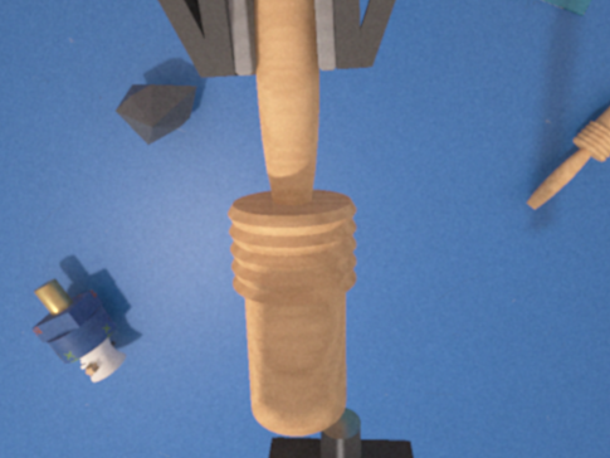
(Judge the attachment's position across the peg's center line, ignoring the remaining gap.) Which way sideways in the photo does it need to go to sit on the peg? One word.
right
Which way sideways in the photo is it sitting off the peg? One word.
left
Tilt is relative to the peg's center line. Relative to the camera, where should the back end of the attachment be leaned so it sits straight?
Toward the camera
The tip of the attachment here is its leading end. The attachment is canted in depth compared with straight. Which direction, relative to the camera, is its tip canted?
Toward the camera
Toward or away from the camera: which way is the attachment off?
Away from the camera
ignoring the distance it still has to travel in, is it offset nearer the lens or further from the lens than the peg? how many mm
further from the lens, 1.5 mm
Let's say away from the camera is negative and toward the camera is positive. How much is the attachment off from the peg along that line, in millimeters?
-1.5 mm
